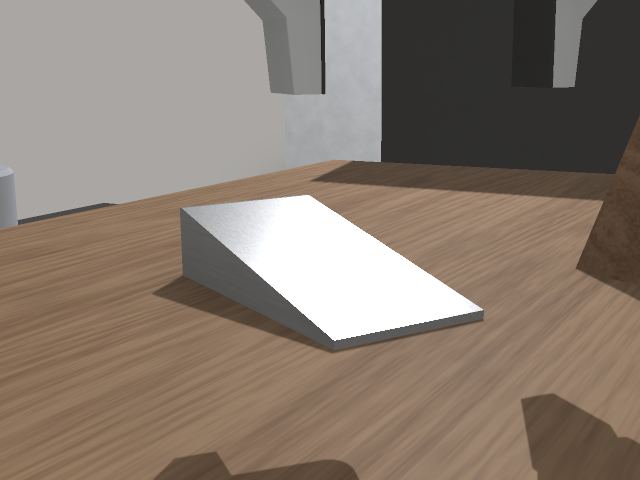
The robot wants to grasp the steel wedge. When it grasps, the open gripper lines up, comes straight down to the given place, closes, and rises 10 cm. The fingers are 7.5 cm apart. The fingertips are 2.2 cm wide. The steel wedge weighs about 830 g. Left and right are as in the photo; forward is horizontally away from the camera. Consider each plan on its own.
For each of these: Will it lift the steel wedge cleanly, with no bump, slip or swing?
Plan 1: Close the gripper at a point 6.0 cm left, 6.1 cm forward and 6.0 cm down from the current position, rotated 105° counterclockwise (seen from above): No.
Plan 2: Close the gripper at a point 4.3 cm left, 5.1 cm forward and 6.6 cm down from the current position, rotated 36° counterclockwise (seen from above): No.
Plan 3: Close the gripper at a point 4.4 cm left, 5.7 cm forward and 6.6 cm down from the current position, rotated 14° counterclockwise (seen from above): Yes.
